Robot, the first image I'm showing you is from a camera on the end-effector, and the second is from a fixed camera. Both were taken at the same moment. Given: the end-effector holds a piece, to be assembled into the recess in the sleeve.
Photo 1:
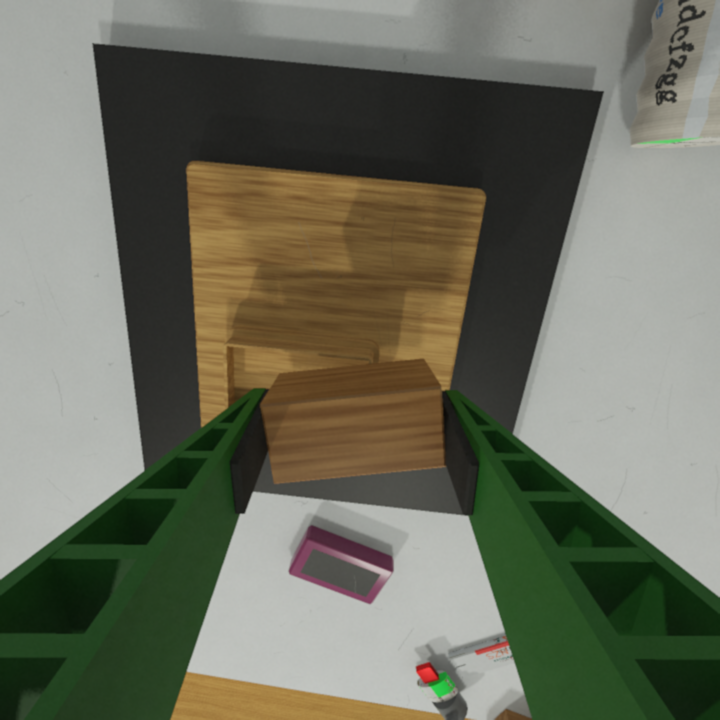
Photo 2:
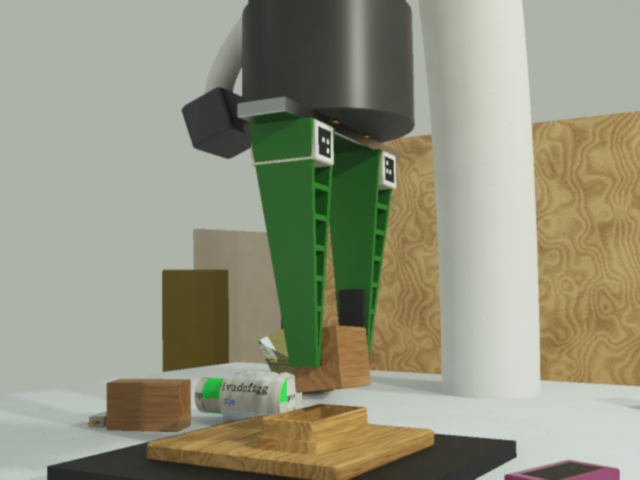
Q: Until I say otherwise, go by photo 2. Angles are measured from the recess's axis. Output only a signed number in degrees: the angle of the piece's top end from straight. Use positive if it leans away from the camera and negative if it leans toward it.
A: 7
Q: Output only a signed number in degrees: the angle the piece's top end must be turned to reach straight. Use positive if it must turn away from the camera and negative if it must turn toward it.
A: -7
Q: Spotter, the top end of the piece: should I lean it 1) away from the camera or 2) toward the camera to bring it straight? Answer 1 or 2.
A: 2
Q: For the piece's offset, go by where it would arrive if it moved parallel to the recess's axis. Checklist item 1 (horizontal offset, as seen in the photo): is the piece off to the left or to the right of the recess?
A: Right
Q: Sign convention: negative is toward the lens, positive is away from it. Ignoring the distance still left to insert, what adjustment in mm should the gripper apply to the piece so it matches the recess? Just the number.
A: -17.8
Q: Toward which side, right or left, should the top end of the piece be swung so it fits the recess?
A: right
